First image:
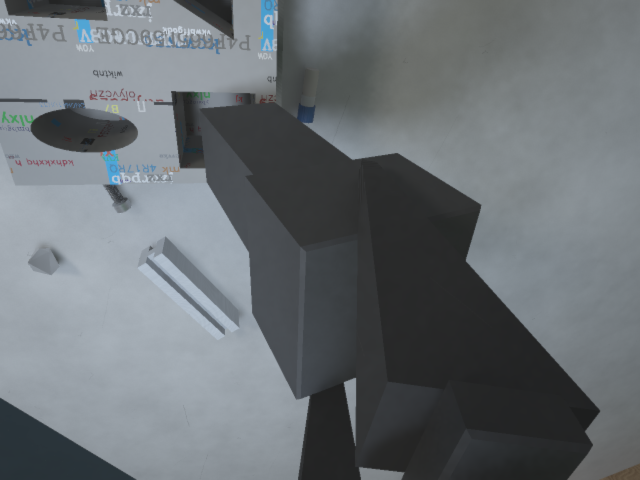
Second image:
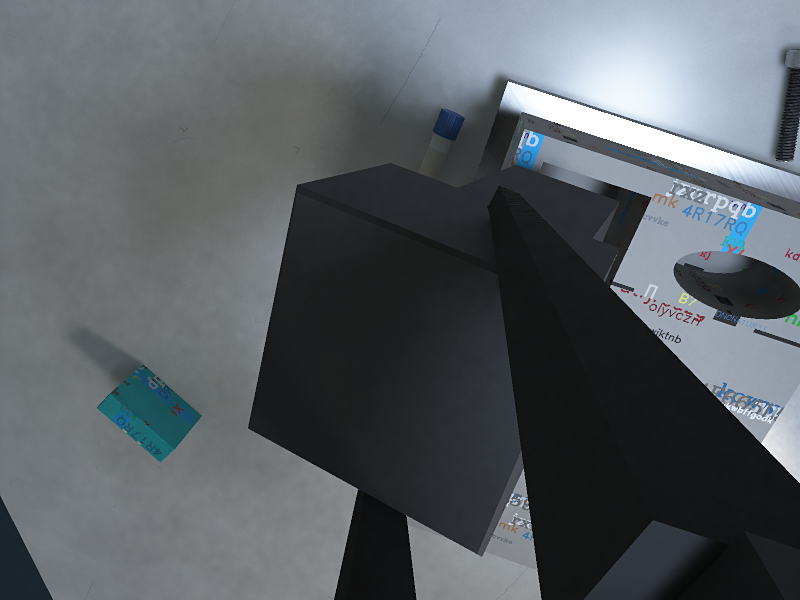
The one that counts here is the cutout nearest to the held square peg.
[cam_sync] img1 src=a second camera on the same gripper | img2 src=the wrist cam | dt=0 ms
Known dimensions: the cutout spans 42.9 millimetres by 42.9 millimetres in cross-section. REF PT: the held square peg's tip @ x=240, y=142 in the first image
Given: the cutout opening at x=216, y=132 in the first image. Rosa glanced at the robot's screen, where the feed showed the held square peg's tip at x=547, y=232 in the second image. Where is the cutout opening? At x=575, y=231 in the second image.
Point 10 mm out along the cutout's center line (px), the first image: x=216, y=138
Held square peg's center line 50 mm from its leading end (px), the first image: x=274, y=181
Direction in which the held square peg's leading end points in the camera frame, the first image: [-0.44, -0.51, 0.74]
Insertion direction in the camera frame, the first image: [-0.19, -0.55, 0.81]
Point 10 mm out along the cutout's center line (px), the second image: x=577, y=238
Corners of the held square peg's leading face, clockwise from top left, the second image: x=515, y=164, x=619, y=201, x=578, y=299, x=482, y=261
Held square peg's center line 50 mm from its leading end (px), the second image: x=512, y=264
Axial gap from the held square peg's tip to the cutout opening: 16.0 mm
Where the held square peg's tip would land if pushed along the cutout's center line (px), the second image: x=545, y=221
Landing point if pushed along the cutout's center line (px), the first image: x=239, y=132
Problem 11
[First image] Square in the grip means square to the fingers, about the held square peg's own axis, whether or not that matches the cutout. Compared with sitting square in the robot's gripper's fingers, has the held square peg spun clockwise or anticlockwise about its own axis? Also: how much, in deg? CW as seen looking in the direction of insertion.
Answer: Anticlockwise, 9 degrees
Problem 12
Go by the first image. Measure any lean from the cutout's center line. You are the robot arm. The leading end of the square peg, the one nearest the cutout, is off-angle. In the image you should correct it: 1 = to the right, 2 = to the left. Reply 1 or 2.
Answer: 1
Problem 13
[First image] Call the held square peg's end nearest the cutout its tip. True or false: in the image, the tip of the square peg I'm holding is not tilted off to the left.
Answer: False
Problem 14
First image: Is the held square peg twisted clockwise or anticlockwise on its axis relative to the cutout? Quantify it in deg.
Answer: Anticlockwise, 1 degree
